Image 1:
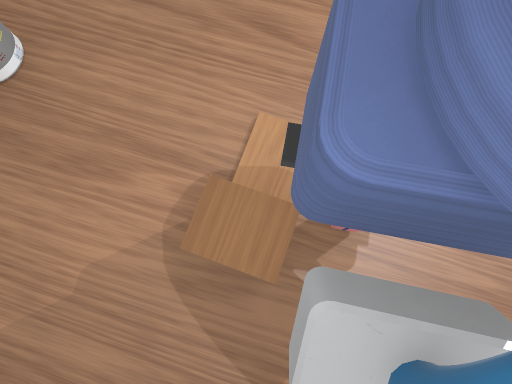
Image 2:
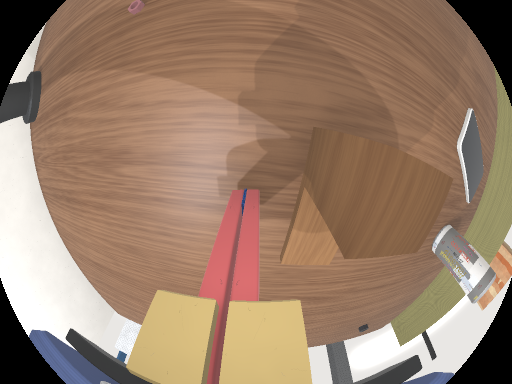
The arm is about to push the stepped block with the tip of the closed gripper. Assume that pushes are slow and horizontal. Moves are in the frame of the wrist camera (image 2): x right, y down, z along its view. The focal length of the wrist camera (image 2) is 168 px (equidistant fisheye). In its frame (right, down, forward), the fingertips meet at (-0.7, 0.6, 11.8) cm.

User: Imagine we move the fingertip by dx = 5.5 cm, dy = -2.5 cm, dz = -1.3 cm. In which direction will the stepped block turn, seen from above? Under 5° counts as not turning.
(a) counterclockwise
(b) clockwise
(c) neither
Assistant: b
